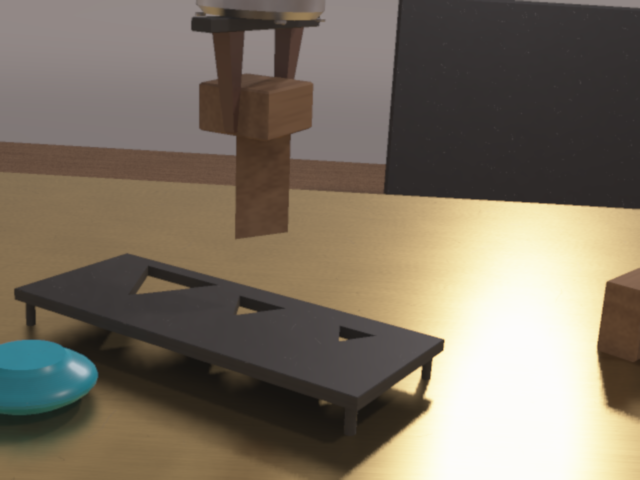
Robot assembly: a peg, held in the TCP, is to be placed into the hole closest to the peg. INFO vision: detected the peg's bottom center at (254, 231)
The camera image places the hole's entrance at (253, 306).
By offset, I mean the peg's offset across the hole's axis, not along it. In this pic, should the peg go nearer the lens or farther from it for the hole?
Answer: Farther

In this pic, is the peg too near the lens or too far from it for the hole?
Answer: Too near

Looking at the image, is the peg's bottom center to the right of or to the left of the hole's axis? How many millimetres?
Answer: Left, 0.9 mm

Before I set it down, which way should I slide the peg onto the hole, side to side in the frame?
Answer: Right

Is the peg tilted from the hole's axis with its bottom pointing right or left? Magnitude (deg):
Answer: Right, 1°

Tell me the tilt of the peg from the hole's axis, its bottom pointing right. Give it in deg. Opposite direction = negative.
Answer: 1
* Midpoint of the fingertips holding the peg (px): (256, 127)
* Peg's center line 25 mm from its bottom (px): (255, 181)
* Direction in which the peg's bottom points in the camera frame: [-0.04, 0.95, 0.31]
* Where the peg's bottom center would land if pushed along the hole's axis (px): (251, 308)
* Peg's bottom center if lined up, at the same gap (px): (256, 229)
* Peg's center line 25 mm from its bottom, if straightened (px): (256, 180)
